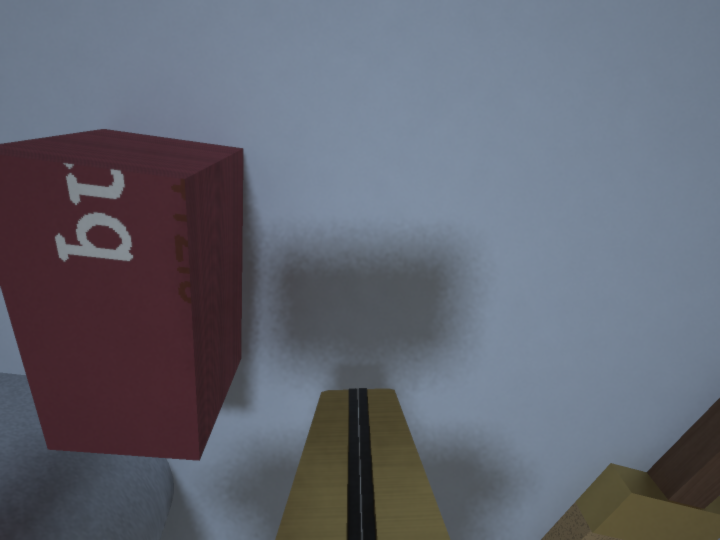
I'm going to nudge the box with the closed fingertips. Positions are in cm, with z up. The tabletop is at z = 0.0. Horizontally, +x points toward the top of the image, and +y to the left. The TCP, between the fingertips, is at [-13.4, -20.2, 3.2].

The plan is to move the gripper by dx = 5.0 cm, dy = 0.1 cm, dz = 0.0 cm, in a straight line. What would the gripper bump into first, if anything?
Nothing

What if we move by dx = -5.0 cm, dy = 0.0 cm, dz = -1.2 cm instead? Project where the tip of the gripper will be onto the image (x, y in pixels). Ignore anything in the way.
[357, 485]

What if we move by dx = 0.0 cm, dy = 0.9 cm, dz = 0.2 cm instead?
[323, 406]
